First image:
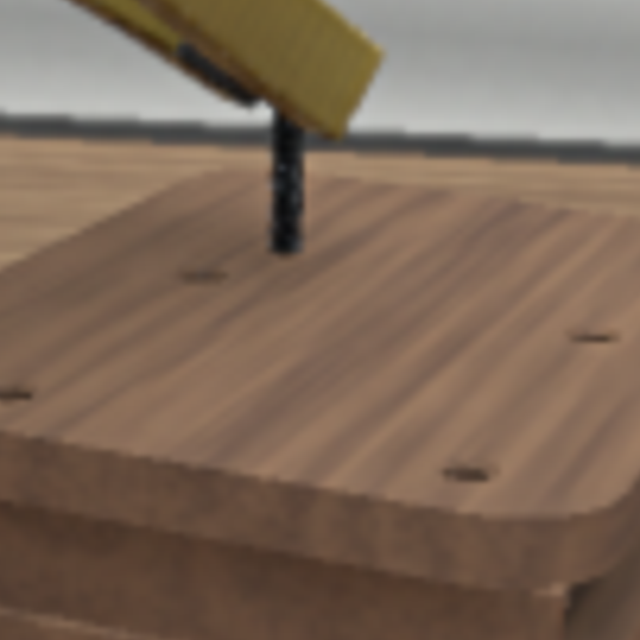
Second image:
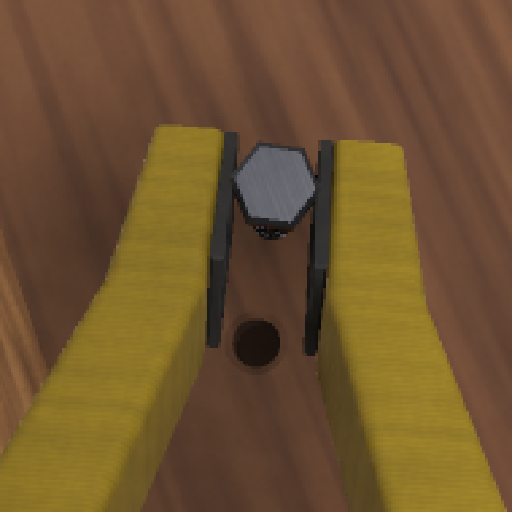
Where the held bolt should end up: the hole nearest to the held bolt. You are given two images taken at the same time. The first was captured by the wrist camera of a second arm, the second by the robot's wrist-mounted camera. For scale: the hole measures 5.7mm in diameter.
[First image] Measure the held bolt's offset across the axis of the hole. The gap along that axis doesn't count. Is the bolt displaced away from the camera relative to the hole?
Yes

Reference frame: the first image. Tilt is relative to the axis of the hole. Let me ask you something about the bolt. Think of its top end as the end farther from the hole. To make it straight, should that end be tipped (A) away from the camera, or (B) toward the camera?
A

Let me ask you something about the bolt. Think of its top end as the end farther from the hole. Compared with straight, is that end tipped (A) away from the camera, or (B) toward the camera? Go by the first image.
B

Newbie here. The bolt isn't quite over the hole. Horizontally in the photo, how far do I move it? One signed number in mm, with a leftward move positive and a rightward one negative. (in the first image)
+11.2 mm

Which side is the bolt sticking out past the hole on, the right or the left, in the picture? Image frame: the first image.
right

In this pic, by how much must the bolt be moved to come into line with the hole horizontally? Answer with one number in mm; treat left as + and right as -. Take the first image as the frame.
+11.2 mm
